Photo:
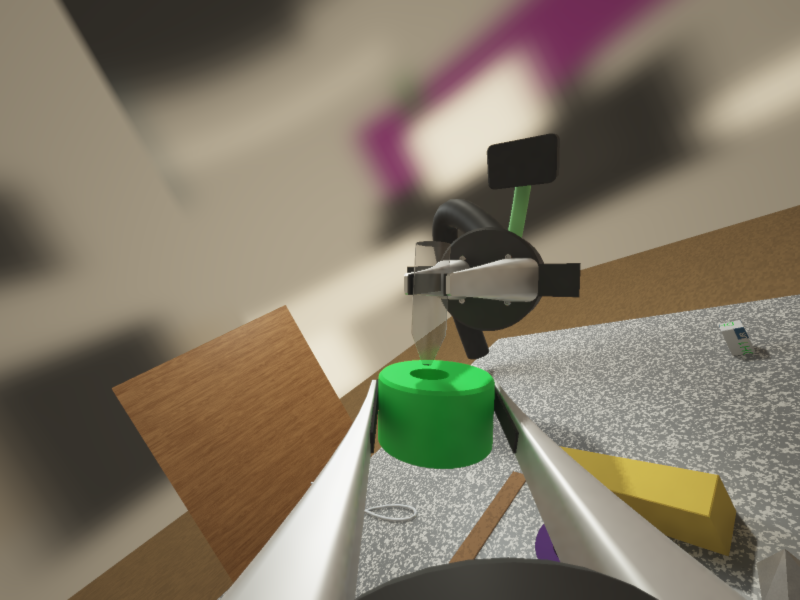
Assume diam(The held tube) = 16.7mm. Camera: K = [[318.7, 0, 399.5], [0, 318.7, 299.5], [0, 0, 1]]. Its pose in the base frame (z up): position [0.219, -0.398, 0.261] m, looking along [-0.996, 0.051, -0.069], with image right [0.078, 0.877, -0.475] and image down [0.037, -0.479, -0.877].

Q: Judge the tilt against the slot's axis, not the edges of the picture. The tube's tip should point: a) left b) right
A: b

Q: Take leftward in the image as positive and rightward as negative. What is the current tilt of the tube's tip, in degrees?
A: 2°

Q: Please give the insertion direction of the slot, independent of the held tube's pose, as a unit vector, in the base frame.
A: [-0.02, -0.49, -0.87]

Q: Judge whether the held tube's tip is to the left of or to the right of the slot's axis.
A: Left

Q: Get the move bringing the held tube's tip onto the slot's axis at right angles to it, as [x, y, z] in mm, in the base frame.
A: [-4.2, 1.9, -1.0]

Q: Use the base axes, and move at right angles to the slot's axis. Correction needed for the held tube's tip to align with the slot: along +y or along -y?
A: +y

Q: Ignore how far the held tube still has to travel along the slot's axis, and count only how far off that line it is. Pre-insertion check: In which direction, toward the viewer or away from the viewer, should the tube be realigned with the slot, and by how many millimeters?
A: Away from the viewer, 4.5 mm
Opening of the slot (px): [429, 373]
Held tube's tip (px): [426, 364]
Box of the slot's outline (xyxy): [409, 368, 449, 379]
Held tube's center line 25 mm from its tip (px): [429, 312]
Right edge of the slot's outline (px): [449, 374]
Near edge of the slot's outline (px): [429, 379]
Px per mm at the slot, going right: 2.0
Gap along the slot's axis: 5.7 mm
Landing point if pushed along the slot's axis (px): [426, 376]
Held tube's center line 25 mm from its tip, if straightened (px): [427, 312]
